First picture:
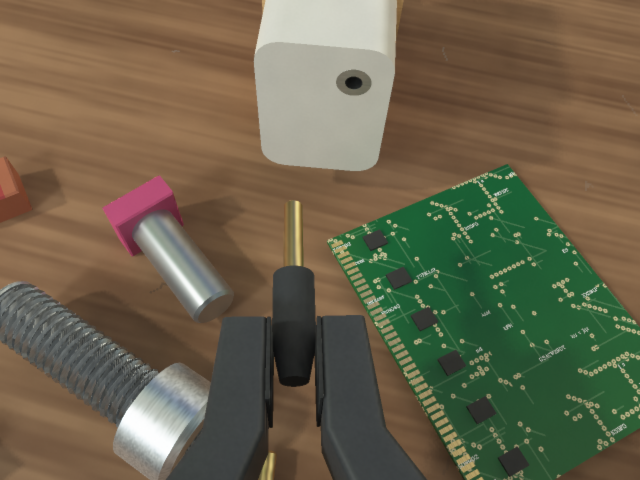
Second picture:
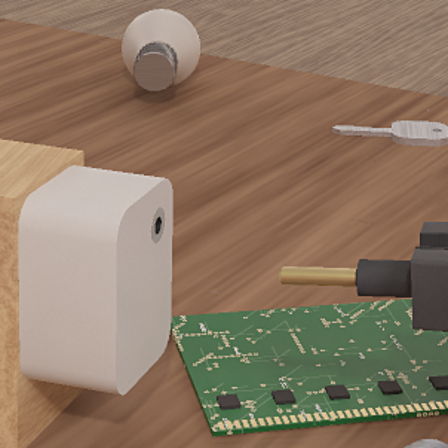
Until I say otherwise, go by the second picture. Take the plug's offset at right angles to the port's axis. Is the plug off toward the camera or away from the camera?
toward the camera

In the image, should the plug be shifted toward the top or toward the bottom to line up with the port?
Toward the top

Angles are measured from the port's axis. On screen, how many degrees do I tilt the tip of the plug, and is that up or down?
7°, up

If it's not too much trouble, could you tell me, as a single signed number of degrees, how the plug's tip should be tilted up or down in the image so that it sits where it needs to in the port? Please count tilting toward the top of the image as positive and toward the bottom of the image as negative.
+7°

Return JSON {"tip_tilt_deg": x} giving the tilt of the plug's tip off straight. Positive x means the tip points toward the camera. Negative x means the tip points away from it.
{"tip_tilt_deg": 4}

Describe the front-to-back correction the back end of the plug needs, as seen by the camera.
Leaning toward the camera

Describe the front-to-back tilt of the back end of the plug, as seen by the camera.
Leaning away from the camera
